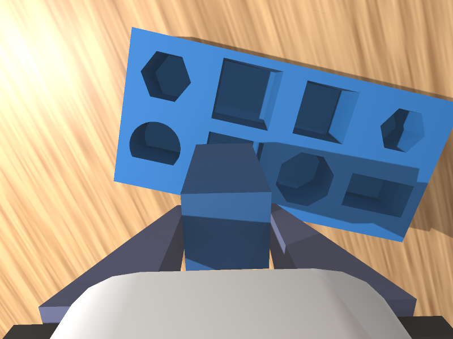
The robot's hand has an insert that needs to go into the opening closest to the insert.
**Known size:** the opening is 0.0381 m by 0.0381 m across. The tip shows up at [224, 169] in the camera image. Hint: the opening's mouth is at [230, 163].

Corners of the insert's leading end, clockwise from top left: [196, 144], [251, 143], [250, 193], [198, 195]
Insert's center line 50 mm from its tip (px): [225, 202]

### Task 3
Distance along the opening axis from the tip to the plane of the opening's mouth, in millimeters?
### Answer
Unclear from this far: about 6 to 28 mm. A closer look would settle it.
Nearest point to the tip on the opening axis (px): [230, 171]
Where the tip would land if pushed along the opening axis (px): [225, 162]

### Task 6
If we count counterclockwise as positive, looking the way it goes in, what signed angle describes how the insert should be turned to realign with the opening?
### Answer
-13°

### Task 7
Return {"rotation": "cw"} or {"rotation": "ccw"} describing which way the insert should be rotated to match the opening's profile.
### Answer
{"rotation": "cw"}

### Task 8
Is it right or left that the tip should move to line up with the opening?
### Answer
Right

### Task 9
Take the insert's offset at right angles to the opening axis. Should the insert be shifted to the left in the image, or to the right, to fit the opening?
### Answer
It should be shifted to the right.

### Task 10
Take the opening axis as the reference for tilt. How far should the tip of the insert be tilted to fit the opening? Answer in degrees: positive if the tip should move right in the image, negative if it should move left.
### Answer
+2°

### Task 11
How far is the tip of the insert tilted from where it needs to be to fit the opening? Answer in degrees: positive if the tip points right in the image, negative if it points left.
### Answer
-2°

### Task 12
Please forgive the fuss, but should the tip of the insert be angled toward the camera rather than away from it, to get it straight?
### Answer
No

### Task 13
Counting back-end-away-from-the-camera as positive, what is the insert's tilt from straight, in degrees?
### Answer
2 degrees
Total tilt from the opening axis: 3 degrees
